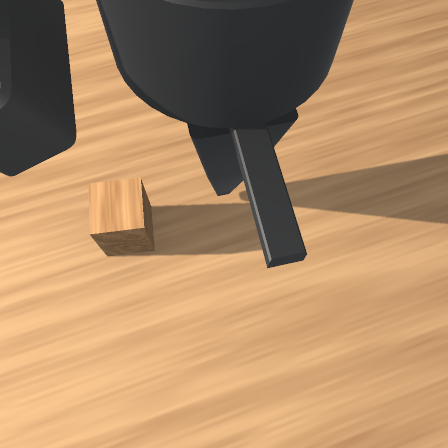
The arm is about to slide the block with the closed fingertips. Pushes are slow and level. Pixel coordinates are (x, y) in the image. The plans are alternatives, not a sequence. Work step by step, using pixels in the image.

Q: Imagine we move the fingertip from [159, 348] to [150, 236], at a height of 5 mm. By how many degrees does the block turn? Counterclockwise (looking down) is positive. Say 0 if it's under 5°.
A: Center of mass: [123, 218]
Looking along the push, its line passes 11 mm right of the center of mass.
Pushing on the right turns it counterclockwise.
Answer: 33

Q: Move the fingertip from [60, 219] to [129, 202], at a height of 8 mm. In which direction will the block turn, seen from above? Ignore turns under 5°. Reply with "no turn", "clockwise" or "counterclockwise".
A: Center of mass: [123, 218]
Looking along the push, its line passes 11 mm left of the center of mass.
Pushing on the left turns it clockwise.
Answer: clockwise

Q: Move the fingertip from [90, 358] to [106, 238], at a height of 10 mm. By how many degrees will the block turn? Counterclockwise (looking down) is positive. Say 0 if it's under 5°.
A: Center of mass: [123, 218]
Looking along the push, its line passes 8 mm left of the center of mass.
Pushing on the left turns it clockwise.
Answer: -26
